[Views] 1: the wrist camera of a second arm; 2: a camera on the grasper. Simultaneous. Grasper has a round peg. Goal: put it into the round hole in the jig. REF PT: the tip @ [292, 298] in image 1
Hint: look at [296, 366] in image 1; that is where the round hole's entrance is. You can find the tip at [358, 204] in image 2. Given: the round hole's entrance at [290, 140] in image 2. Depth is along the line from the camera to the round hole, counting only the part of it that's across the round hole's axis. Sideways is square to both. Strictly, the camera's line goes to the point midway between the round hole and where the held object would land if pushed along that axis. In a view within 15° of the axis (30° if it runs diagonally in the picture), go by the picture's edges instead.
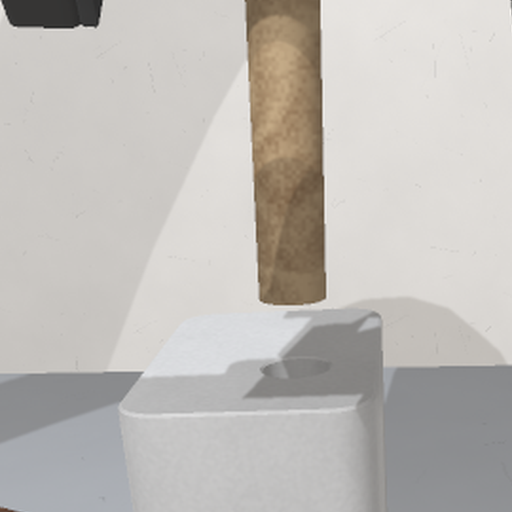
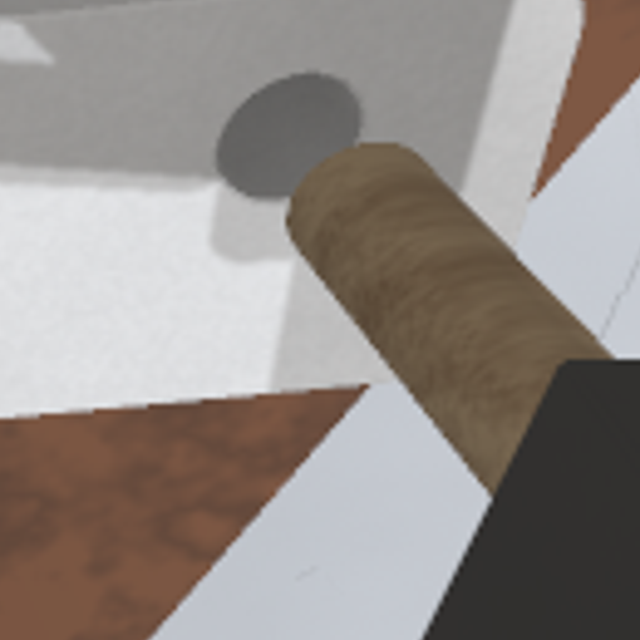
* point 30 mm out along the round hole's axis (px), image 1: [280, 132]
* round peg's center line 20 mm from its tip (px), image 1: [287, 136]
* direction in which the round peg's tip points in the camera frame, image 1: [0.03, 0.91, 0.41]
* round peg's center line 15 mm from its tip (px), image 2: [461, 322]
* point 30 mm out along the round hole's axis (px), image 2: [498, 385]
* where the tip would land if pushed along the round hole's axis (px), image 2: [300, 136]
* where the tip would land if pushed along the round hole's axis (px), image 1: [297, 368]

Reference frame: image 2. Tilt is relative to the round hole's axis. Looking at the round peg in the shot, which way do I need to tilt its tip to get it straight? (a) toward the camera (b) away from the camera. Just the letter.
a

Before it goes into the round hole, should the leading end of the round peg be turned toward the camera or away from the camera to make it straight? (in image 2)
toward
